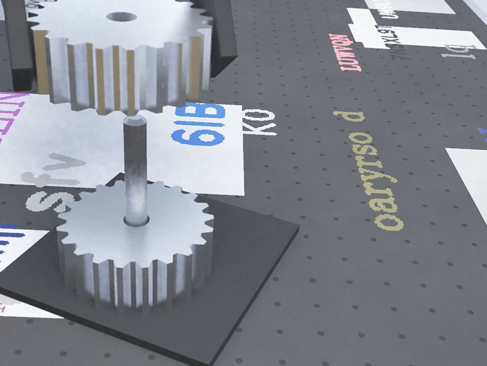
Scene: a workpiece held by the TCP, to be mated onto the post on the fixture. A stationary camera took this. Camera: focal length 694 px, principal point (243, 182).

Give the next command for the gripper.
Shift the workpiece 3.4 mm right. Then push it straight on.
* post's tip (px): (134, 116)
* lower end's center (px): (122, 77)
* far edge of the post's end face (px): (134, 113)
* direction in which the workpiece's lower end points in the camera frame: [-0.07, 0.85, 0.52]
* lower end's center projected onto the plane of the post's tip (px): (123, 116)
